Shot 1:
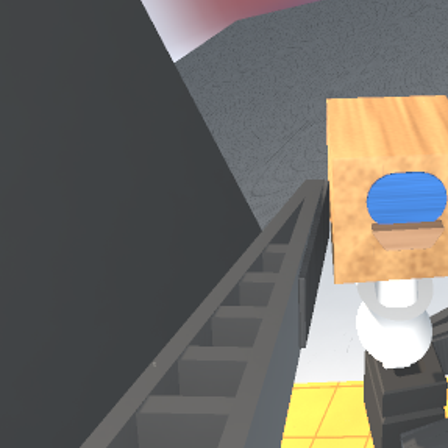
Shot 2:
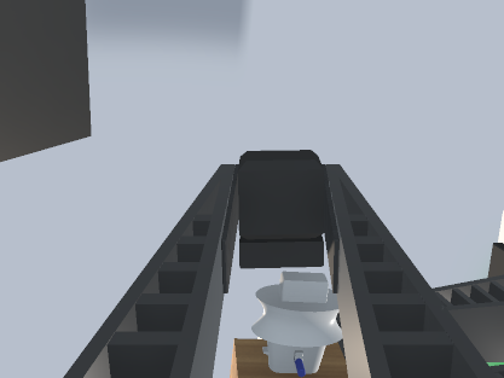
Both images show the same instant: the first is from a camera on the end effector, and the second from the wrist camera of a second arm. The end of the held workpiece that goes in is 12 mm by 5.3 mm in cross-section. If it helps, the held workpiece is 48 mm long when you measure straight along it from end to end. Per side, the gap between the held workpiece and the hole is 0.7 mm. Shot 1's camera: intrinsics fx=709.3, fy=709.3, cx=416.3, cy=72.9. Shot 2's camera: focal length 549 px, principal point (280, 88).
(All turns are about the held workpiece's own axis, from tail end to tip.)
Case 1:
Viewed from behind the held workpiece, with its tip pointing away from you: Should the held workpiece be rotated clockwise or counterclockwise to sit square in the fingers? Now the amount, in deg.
8° clockwise
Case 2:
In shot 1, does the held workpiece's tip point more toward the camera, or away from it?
Away
